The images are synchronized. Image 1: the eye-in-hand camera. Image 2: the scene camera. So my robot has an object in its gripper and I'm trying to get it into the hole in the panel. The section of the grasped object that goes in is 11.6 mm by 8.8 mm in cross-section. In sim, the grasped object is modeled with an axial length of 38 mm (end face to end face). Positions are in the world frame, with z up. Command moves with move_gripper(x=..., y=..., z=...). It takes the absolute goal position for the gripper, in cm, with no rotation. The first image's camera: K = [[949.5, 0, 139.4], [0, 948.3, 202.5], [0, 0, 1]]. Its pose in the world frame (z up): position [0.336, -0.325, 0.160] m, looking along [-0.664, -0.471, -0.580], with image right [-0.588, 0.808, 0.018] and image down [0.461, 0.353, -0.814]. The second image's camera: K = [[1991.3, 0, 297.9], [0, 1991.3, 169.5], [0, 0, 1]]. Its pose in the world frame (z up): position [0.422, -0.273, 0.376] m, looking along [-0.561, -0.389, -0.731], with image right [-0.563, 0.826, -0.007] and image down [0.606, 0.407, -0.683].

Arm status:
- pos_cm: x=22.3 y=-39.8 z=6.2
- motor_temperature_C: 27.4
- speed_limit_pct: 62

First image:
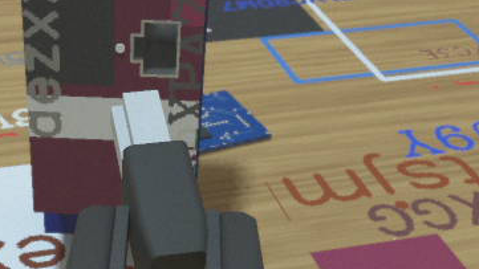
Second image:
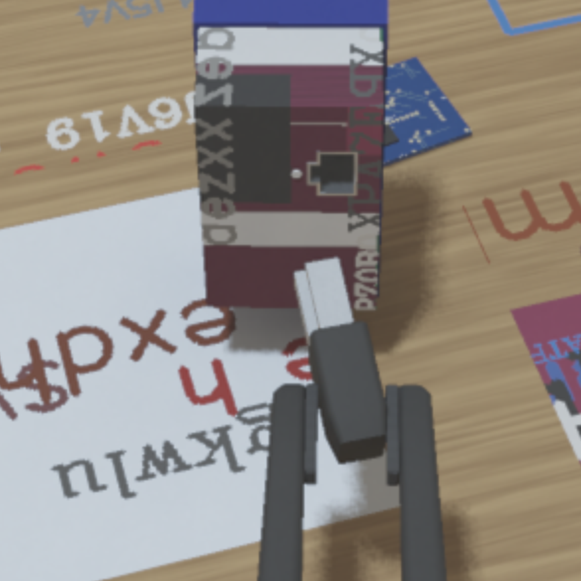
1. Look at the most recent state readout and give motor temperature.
27.4 C
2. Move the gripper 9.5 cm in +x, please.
move_gripper(x=31.8, y=-39.8, z=6.2)
